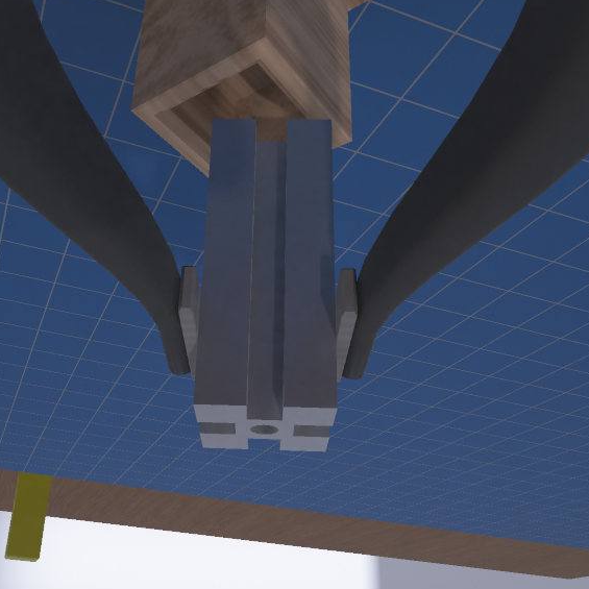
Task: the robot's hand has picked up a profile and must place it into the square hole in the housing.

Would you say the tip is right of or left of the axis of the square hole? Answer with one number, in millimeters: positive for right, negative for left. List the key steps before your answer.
Tip at (270, 158), square hole at (243, 127)
Gap along the axis ≈ 10.4 mm
Pushed straight in, it lands at (272, 113)
Its miss has a component of 28.2 px right
Scale that way ≈ 5.29 px/mm
Offset = 28.2 / 5.29 = 5.3 mm
Answer: 5.3

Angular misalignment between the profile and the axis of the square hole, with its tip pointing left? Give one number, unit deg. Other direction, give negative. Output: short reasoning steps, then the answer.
Tip at (270, 158)
50 mm back along its center line: (264, 419)
If it were straight, that would be at (264, 419)
The difference has a component of 0.0 px right
At about 6.59 px/mm, that's 0.0 / 6.59 = 0.0 mm
Its rear end leans asin(0.0 / 50) = 0° that way
Answer: 0

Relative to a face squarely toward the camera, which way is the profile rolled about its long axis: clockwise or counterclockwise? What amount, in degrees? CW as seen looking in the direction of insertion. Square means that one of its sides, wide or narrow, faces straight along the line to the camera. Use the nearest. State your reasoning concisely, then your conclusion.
Across its tip, its midline runs from (215, 157) to (326, 158)
Square to the camera, that would run from (215, 157) to (326, 158)
So it's rolled about 0°
Answer: 0°

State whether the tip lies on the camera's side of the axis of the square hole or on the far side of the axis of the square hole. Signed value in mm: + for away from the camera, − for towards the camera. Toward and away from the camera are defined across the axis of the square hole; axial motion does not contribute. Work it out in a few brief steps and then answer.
Tip at (270, 158), square hole at (243, 127)
Gap along the axis ≈ 10.4 mm
Pushed straight in, it lands at (272, 113)
Its miss has a component of 14.5 px towards the camera
Scale that way ≈ 3.72 px/mm
Offset = 14.5 / 3.72 = 3.9 mm
Answer: -3.9

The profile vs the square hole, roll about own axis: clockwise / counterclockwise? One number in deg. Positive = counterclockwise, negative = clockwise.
-34

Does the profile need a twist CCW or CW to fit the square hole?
It needs a 34° twist CCW.
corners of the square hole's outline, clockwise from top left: (168, 117), (257, 71), (316, 137), (231, 174)
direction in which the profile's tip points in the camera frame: [0.05, -0.90, 0.42]
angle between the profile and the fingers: 90°
